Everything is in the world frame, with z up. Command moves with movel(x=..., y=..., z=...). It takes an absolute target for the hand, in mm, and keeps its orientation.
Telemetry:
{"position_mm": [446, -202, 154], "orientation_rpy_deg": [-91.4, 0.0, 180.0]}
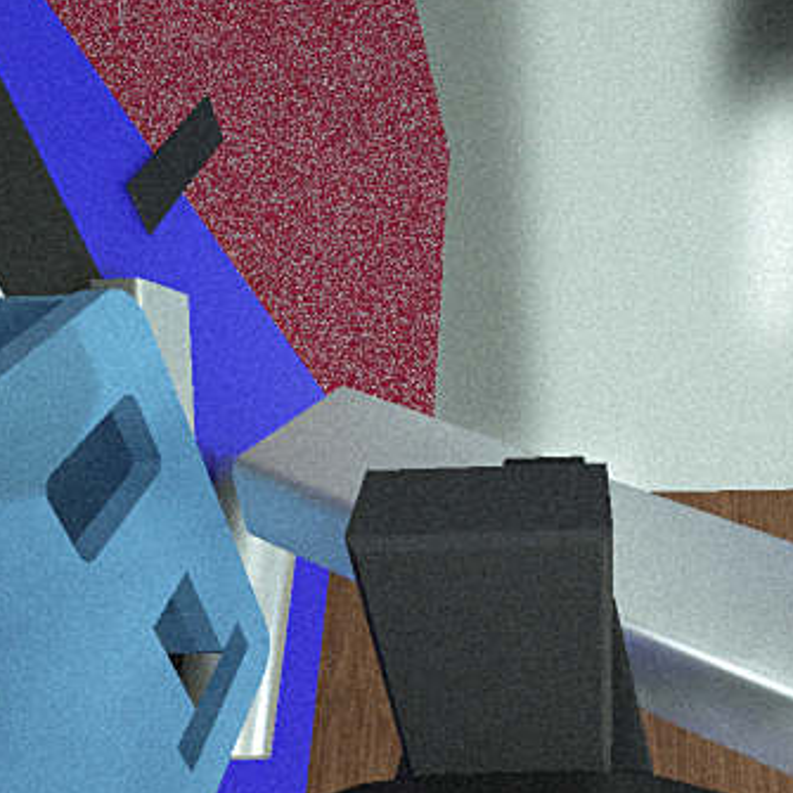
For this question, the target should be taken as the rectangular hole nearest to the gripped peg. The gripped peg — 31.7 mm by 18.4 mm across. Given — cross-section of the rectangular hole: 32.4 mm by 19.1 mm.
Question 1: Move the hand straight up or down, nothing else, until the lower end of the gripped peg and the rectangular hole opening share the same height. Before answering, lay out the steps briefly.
Now at [446, -202, 154]
Move by [0, 0, -36]
x: 446 + 0 = 446
y: -202 + 0 = -202
z: 154 - 36 = 118
Final answer: movel(x=446, y=-202, z=118)
